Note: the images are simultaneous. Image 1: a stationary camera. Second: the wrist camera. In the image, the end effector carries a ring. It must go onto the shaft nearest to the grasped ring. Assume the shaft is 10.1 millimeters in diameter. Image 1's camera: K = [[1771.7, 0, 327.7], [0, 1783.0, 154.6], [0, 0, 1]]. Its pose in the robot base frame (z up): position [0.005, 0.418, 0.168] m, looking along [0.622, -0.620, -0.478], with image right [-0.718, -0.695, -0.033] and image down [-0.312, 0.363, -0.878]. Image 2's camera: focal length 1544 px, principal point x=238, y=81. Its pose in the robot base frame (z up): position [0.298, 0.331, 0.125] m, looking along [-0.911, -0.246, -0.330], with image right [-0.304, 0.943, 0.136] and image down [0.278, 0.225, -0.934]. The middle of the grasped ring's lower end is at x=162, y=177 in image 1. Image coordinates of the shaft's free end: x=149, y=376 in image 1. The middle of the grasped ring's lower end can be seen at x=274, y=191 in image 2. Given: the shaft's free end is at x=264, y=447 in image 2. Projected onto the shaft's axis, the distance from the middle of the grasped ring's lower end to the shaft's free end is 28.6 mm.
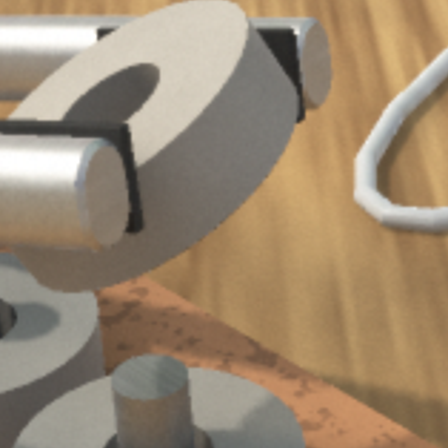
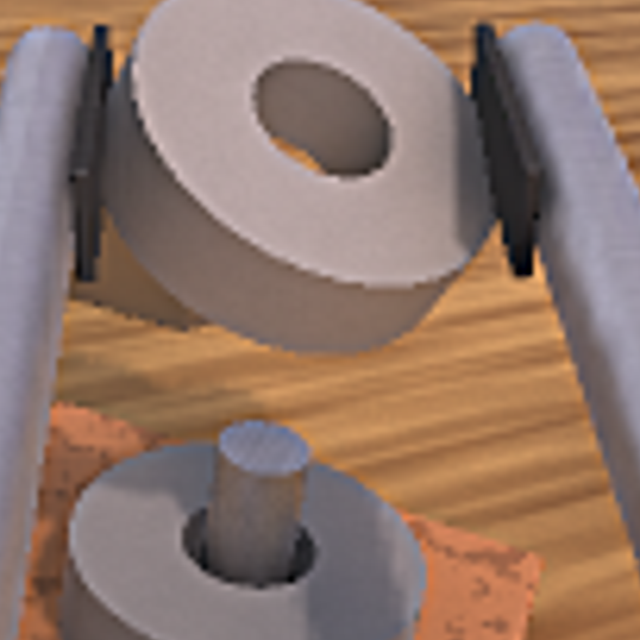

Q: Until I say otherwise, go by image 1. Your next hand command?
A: Tilt the ring's top 28.5 degrees to the right, pivoting on its leading end. Shift the ring 4 mm to the left. Then slide it straight on.
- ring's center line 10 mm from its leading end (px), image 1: x=117, y=117
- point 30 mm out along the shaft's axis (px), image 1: x=129, y=174
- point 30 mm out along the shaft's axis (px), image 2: x=306, y=193
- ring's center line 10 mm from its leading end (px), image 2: x=314, y=130
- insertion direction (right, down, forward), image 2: [-0.14, 0.93, 0.33]
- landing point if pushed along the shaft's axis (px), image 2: x=237, y=430
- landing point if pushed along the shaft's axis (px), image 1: x=179, y=369
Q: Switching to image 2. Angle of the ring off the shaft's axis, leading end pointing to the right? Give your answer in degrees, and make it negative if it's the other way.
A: -17.5
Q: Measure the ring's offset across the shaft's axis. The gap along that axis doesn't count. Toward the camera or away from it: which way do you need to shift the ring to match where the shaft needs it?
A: Toward
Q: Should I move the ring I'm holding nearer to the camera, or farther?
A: I should move it nearer.
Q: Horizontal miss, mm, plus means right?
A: -3 mm
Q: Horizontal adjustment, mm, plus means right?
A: 3 mm
